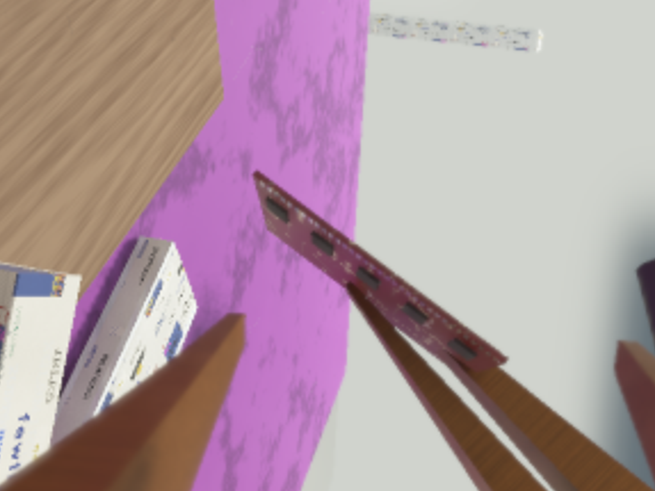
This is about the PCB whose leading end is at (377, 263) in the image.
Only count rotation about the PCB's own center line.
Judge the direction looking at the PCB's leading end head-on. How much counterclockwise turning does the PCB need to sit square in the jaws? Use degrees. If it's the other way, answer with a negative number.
-11
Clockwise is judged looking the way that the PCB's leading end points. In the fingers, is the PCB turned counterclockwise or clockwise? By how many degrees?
Clockwise, 11 degrees
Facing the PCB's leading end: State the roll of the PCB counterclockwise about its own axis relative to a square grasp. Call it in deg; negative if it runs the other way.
+11
